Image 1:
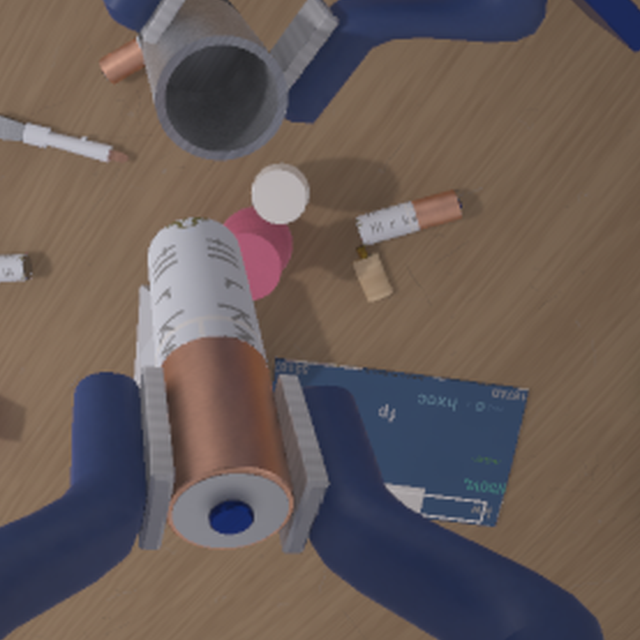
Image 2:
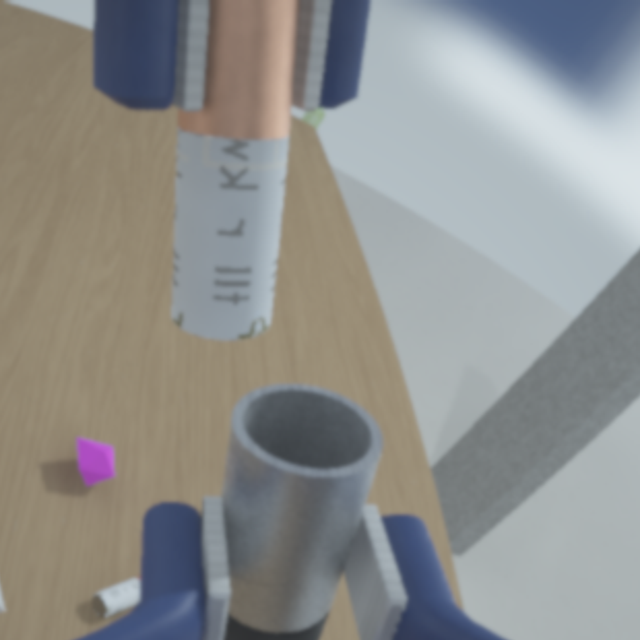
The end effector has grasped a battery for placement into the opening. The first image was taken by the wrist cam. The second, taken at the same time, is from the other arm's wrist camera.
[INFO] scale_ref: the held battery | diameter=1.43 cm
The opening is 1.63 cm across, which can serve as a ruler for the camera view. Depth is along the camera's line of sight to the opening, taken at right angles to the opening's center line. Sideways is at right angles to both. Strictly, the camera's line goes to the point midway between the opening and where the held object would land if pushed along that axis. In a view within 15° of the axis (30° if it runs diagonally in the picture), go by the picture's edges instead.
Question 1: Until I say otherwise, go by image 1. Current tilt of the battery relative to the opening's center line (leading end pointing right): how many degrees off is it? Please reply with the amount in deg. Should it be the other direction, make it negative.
2
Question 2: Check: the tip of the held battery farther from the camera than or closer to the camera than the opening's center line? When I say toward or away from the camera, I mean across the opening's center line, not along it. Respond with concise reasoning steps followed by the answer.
Image 1: leading end at (194, 255), opening at (222, 99)
Image 2: leading end at (220, 320), opening at (308, 426)
Let g be the gap along the axis, d the offset away from image 1's camera, and s the offset to the right in image 1
s ≈ -10.9 mm
In image 1 it looks 20.1 mm out along the axis: 0.35 g + 0.93 d + 0.12 s = 20.1
In image 2 it looks 12.6 mm out along the axis: 0.82 g + 0.26 d - 0.52 s = 12.6
Solving: g = 1.3 mm, d = 22.5 mm
Final answer: Farther
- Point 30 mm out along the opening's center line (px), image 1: (262, 187)
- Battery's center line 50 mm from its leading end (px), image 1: (230, 512)
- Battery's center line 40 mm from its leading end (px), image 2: (238, 43)
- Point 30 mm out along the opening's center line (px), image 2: (353, 194)
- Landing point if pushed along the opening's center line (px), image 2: (219, 329)
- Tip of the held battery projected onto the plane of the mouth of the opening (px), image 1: (193, 251)
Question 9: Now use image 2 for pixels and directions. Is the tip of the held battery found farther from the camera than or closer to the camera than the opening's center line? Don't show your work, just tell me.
Farther
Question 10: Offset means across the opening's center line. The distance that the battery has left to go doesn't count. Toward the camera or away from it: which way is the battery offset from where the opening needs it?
Away
